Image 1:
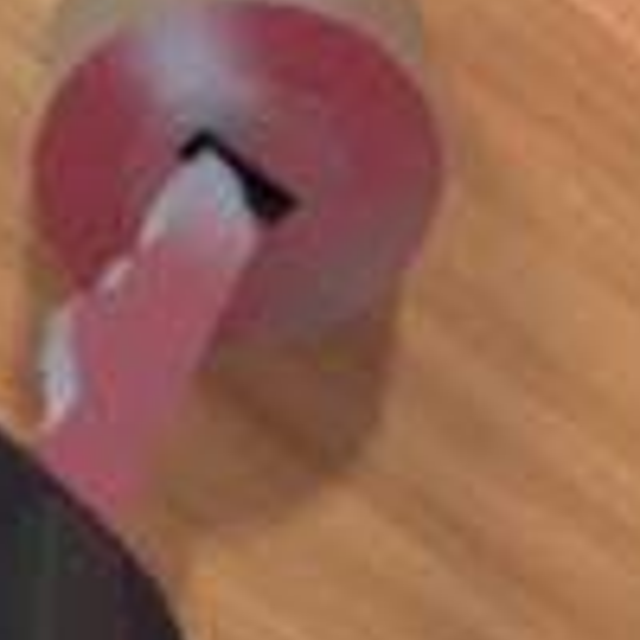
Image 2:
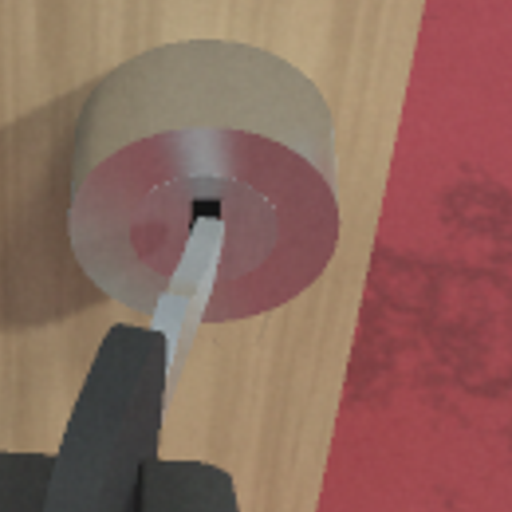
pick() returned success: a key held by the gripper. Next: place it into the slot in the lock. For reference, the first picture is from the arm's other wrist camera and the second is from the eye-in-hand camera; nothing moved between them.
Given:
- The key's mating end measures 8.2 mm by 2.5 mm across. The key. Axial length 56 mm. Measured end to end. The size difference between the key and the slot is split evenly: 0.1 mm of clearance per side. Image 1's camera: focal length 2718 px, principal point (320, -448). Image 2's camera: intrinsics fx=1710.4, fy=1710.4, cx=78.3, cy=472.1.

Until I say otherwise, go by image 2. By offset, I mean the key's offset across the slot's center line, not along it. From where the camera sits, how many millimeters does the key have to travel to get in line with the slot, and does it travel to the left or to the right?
0.7 mm, to the left
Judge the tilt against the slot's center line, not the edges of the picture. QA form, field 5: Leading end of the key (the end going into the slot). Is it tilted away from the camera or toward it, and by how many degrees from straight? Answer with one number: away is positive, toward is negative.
13°
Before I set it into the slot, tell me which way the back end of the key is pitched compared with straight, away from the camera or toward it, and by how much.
Toward the camera by 13°
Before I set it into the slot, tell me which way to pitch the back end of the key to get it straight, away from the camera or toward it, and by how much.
Away from the camera by 13°
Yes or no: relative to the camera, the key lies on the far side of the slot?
No
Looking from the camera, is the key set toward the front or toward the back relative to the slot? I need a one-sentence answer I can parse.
It is set toward the front.
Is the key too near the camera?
Yes
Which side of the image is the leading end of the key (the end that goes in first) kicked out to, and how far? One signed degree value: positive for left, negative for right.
-11°
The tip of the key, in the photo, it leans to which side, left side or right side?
right
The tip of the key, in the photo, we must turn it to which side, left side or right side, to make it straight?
left
